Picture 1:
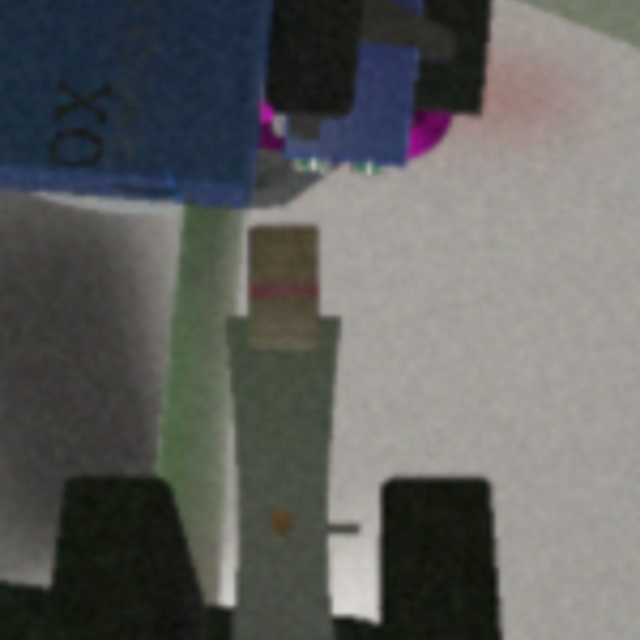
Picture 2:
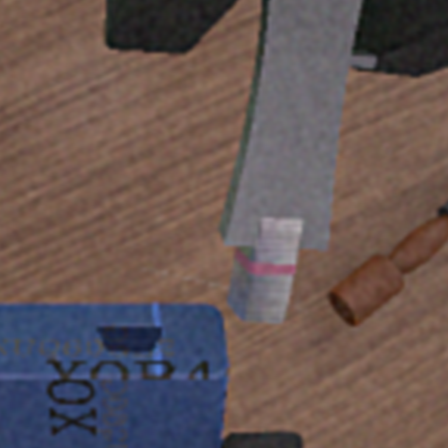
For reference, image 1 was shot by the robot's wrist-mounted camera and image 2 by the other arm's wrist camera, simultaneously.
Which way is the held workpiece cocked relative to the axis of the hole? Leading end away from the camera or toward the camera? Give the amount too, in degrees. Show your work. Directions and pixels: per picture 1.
If it were straight, the held workpiece would be seen about 80° from end-on
It's seen about 73° from end-on
Its tail end leans 80 - 73 = 7° toward the camera, so its leading end points away from the camera
Answer: 7° away
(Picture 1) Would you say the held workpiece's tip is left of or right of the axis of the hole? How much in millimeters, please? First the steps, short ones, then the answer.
Leading end at (284, 230), hole at (145, 190)
Gap along the axis ≈ 2.6 mm
Pushed straight in, it lands at (287, 201)
Its miss has a component of 141.9 px right
Scale that way ≈ 11.11 px/mm
Offset = 141.9 / 11.11 = 12.8 mm
Answer: 12.8 mm right
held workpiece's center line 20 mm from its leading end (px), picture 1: (283, 455)
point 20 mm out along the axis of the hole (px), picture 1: (123, 411)
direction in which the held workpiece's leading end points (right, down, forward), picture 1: [-0.01, -0.97, 0.23]
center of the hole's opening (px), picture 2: (130, 337)
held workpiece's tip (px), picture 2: (259, 313)
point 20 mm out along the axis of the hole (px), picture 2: (129, 160)
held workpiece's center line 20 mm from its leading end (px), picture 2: (292, 121)
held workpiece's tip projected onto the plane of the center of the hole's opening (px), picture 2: (257, 333)
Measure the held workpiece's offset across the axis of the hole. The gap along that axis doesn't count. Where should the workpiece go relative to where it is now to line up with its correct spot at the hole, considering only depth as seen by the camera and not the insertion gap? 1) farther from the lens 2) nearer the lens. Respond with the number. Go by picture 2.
2
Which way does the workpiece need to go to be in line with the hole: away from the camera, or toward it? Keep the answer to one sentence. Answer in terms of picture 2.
It needs to go toward the camera.
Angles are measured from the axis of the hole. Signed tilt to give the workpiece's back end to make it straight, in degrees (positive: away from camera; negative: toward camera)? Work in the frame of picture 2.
-7°
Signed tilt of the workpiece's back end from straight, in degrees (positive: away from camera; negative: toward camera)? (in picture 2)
+7°
